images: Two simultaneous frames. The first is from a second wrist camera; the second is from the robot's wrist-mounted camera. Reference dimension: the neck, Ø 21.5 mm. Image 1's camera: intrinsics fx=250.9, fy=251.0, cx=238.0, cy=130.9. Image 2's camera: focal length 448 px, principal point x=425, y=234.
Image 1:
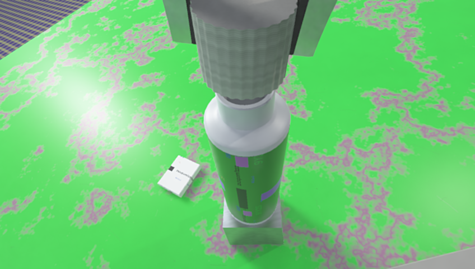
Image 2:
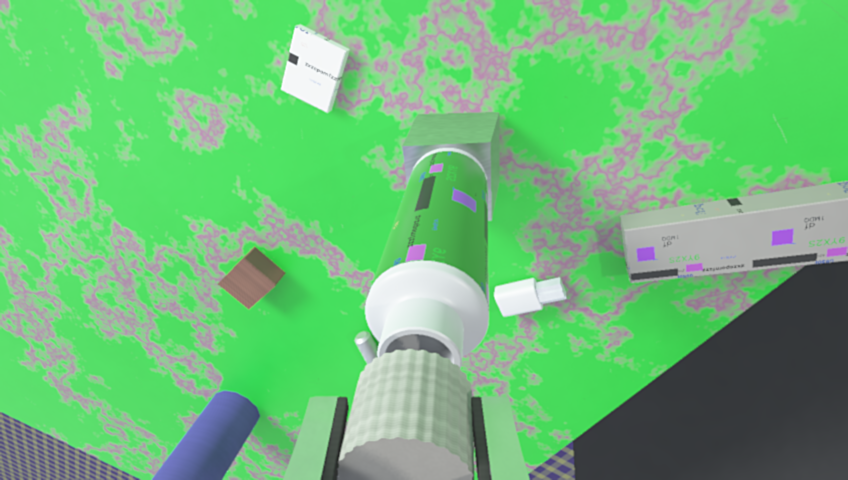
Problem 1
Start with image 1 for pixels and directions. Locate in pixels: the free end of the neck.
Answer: x=245, y=86
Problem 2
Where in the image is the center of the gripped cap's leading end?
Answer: x=243, y=69
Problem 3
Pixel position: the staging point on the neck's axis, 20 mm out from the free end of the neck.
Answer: x=241, y=35
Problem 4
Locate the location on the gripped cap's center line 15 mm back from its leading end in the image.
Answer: x=243, y=26
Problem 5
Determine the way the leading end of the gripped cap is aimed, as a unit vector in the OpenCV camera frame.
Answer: [0.02, 0.60, 0.80]
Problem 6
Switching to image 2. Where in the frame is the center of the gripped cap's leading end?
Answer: x=414, y=391
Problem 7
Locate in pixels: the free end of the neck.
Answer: x=419, y=360
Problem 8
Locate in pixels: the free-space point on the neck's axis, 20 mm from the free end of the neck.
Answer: x=407, y=430
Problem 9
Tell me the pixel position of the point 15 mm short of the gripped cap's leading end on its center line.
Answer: x=408, y=449
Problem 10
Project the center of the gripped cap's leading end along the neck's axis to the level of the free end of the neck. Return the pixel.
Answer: x=419, y=363
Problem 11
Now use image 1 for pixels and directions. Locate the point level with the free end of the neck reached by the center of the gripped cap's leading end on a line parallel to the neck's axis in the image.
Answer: x=244, y=89
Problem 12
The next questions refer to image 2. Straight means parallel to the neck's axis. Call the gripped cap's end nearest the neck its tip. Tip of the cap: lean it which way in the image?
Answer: Right
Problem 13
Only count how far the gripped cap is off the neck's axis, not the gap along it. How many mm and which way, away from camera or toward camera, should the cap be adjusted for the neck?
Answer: 1.2 mm toward the camera.
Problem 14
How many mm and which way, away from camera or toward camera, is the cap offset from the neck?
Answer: 1.2 mm away from the camera.
